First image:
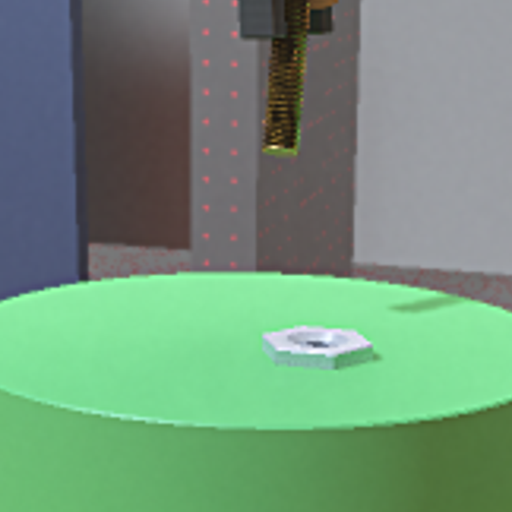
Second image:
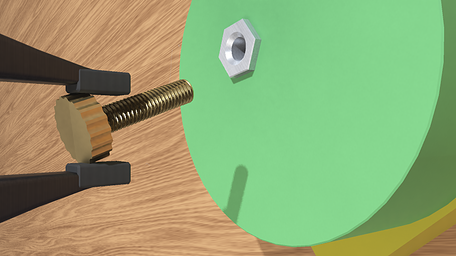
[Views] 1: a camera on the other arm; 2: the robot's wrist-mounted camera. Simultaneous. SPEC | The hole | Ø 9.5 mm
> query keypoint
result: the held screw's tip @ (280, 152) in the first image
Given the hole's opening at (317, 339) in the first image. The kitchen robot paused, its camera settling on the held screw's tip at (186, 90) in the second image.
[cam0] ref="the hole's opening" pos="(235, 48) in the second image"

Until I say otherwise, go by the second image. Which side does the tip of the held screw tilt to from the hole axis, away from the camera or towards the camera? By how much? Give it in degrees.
8° away

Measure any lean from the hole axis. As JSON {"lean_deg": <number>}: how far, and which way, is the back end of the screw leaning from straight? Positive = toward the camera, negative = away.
{"lean_deg": 8}

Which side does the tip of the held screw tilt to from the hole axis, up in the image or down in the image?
Up

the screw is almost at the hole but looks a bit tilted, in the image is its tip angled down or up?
its tip is angled up.

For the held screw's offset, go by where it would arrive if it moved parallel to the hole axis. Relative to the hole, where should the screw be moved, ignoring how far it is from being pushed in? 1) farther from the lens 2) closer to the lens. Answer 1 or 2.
1
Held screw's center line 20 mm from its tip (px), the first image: (287, 58)
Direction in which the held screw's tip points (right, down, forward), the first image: [-0.08, 1.00, 0.02]
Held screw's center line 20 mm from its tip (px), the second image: (133, 109)
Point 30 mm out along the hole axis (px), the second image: (168, 39)
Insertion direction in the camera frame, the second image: [0.80, 0.00, 0.60]
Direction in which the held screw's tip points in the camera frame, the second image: [0.71, -0.33, 0.63]
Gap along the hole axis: 33.9 mm
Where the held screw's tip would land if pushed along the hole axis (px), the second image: (266, 95)
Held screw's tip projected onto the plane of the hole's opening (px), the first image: (278, 309)

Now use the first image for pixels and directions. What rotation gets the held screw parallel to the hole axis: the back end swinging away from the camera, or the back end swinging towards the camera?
Towards
